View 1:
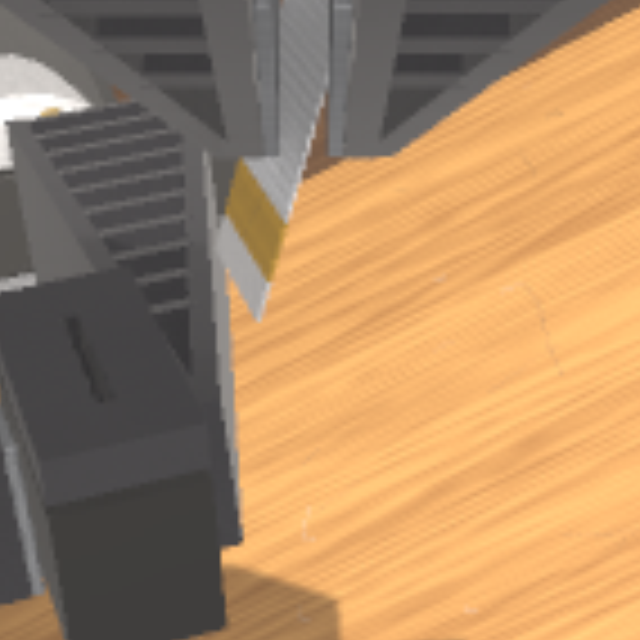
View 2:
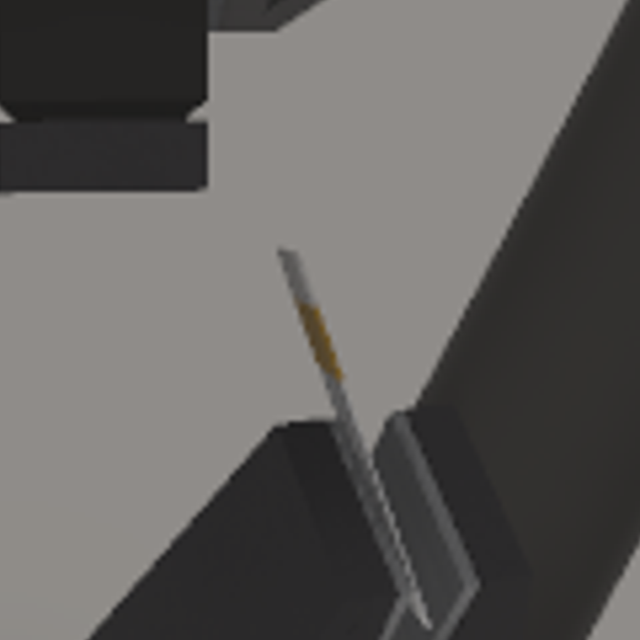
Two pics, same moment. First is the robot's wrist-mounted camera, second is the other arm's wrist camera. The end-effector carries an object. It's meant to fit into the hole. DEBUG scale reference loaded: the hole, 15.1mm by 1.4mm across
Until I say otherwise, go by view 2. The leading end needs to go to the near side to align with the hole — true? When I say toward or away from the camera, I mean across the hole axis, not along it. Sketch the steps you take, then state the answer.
View 2: leading end at (287, 252), hole at (101, 185)
View 1: leading end at (236, 284), hole at (87, 355)
Let g be the gap along the axis, d the offset away from view 2's camera, and s the offset to the right in view 2
s ≈ 14.4 mm
In view 2 it looks 5.5 mm out along the axis: 1.0 g - 0.03 d = 5.5
In view 1 it looks 4.7 mm out along the axis: 0.83 g - 0.55 d + 0.1 s = 4.7
Solving: g = 5.6 mm, d = 2.5 mm
Final answer: Yes
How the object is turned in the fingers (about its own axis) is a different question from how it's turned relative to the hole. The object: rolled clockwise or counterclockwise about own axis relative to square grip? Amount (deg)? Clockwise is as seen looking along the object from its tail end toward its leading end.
Counterclockwise, 18°
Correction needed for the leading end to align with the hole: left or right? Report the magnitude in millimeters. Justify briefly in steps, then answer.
Leading end at (287, 252), hole at (101, 185)
Gap along the axis ≈ 5.5 mm
Pushed straight in, it lands at (287, 181)
Its miss has a component of 185.5 px right
Scale that way ≈ 12.91 px/mm
Offset = 185.5 / 12.91 = 14.4 mm
Final answer: Left, 14.4 mm
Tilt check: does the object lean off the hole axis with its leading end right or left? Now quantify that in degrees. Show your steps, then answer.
Leading end at (287, 252)
30 mm back along its center line: (414, 609)
If it were straight, that would be at (290, 630)
The difference has a component of 124.1 px right
At about 12.7 px/mm, that's 124.1 / 12.7 = 9.8 mm
Its tail end leans asin(9.8 / 30) = 19° that way, so its leading end points left
Final answer: Left, 19°
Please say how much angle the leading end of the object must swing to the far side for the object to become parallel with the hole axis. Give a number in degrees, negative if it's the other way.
0
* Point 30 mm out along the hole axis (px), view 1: (44, 63)
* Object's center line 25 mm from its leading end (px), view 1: (306, 33)
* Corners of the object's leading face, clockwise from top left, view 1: (215, 249), (219, 250), (260, 320), (255, 320)
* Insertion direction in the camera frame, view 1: [0.04, 0.82, 0.56]
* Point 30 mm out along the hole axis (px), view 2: (107, 569)
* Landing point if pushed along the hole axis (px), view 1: (241, 333)
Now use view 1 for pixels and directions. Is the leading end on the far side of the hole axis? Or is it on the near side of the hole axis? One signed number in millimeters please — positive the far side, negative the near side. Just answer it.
1.0
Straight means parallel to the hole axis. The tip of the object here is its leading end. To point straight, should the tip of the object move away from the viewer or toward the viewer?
away
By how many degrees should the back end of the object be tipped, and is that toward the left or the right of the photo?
18°, toward the left.
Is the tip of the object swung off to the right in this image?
No.
